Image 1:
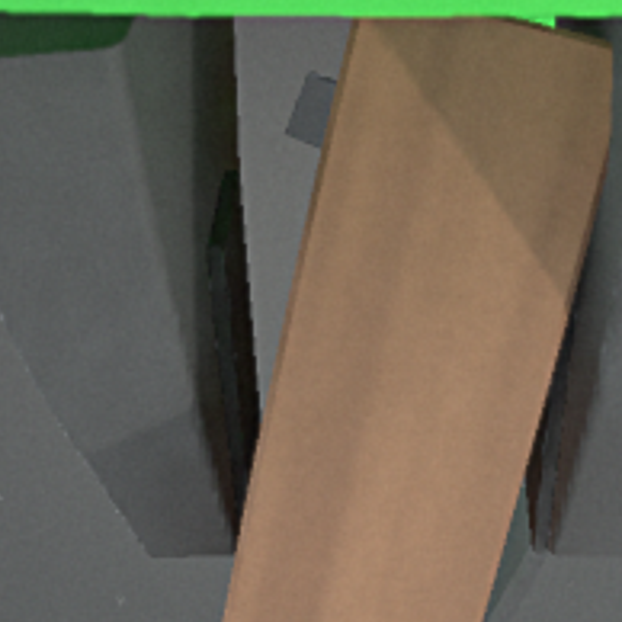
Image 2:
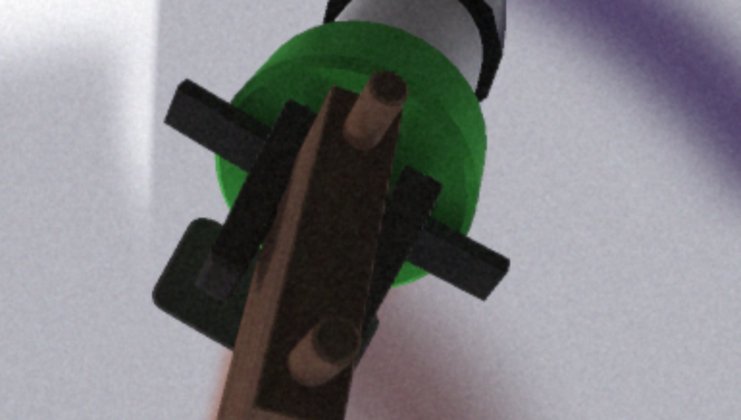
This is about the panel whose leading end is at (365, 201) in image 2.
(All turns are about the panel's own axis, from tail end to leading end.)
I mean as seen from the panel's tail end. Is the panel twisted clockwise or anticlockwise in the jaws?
clockwise
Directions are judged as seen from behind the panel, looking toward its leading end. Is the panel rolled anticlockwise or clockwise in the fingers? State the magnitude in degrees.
13 degrees clockwise
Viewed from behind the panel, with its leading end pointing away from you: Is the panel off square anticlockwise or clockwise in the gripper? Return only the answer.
clockwise
